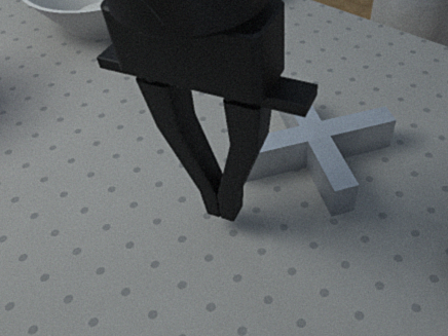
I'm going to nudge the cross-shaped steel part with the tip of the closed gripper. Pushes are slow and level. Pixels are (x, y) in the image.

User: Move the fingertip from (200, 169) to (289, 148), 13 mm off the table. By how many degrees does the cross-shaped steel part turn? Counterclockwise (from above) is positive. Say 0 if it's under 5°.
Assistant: 0

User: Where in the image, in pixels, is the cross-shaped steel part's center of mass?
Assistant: (313, 144)
